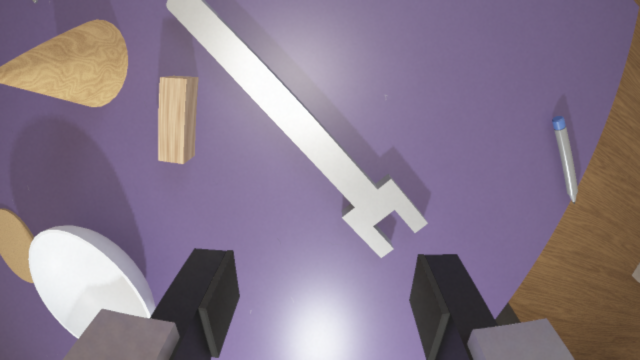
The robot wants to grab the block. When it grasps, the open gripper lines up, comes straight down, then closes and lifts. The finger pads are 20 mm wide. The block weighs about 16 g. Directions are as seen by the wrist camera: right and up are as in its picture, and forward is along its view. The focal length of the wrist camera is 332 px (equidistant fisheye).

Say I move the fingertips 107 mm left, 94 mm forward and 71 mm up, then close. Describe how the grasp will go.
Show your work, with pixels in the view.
Open fingertips: (126, 125) and (203, 122)
Their height above the table: 29 mm
Way in: clear.
Between the pads: nothing. They close 7 mm short of it.
Answer: The fingers miss it, and close on air.

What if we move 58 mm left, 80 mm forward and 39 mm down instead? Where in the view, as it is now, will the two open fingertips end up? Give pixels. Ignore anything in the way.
(183, 292) and (277, 301)

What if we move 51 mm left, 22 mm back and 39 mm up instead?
(75, 161) and (248, 161)

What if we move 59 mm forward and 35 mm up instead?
(263, 175) and (383, 177)

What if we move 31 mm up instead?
(234, 183) and (415, 187)

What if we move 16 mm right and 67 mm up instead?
(283, 80) and (455, 87)

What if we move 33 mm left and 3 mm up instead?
(152, 259) and (316, 271)

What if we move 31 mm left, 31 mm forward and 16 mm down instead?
(190, 285) and (322, 294)

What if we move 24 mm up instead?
(235, 205) and (415, 209)
